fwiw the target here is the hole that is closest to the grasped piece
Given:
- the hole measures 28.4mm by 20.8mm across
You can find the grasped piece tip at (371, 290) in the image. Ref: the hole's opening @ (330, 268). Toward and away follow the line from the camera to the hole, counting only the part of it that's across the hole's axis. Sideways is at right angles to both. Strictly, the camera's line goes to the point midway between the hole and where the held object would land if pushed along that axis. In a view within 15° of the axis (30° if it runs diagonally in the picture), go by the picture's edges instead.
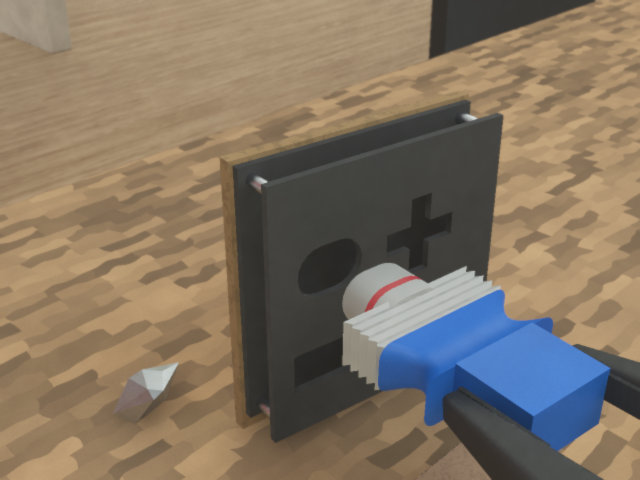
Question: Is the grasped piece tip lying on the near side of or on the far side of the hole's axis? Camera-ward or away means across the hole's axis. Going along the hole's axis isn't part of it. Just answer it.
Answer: Far side
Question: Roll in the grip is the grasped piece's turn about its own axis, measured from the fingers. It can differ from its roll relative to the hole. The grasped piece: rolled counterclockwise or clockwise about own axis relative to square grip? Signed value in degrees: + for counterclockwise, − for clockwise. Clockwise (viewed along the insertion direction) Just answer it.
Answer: -0.2
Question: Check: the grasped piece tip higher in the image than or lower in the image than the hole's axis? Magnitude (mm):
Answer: Higher, 1.6 mm
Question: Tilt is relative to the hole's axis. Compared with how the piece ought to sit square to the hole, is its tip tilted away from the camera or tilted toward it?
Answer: Toward it
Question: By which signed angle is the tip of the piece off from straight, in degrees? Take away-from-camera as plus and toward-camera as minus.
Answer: -2.3°
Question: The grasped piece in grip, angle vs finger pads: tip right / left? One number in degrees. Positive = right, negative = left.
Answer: -8.8
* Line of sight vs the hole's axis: 46.4 degrees
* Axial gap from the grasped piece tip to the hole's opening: 20.2 mm
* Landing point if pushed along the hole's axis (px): (335, 266)
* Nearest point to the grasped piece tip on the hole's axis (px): (365, 292)
